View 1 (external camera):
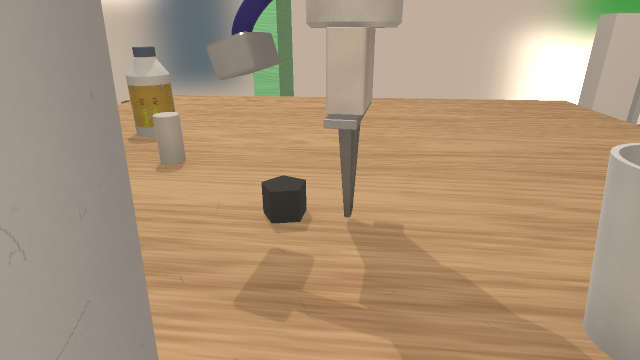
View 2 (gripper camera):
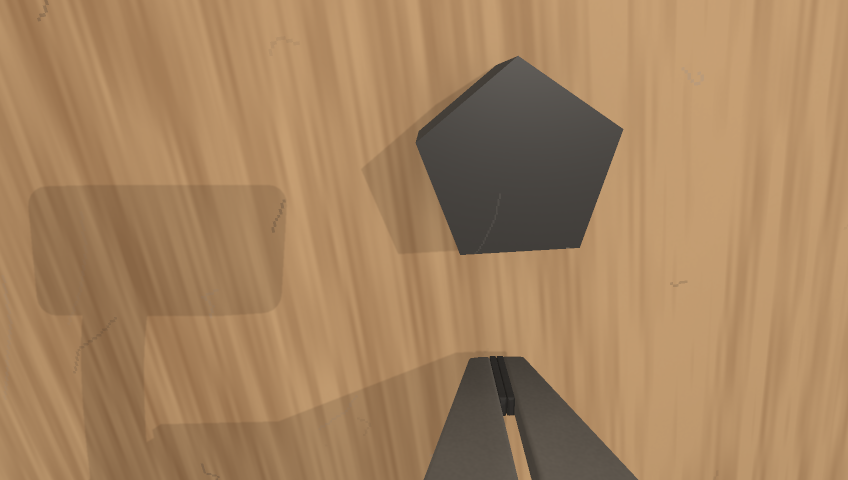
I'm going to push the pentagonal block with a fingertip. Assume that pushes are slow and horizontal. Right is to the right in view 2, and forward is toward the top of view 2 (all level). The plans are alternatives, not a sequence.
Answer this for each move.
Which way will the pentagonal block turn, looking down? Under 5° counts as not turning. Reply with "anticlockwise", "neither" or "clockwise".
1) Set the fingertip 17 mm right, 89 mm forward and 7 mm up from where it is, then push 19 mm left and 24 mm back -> anticlockwise
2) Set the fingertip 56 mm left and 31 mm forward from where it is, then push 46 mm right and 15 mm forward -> anticlockwise
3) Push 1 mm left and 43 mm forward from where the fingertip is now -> neither
